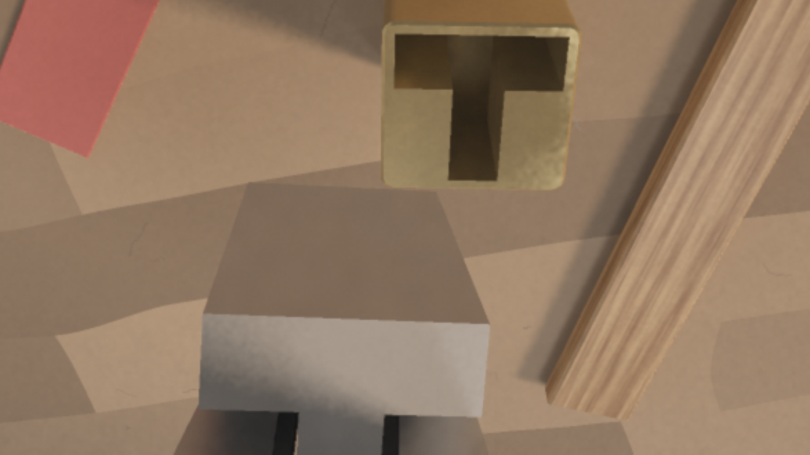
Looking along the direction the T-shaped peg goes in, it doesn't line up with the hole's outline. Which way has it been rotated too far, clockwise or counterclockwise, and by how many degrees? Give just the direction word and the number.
clockwise 4
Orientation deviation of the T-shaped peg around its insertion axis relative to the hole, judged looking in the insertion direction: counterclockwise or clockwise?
clockwise
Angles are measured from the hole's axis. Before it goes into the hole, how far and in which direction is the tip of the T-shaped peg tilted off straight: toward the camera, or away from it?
19° away from the camera
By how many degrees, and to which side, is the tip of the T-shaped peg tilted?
5° to the left
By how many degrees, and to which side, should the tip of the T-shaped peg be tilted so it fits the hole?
5° to the right
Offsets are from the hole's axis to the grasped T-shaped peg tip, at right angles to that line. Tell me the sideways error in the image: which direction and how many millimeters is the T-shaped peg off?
Left, 17 mm
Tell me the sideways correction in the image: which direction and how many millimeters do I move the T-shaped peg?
Right, 17 mm
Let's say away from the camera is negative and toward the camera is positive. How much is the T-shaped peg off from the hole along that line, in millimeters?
-11 mm
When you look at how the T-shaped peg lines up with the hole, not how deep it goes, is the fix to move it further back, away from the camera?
No
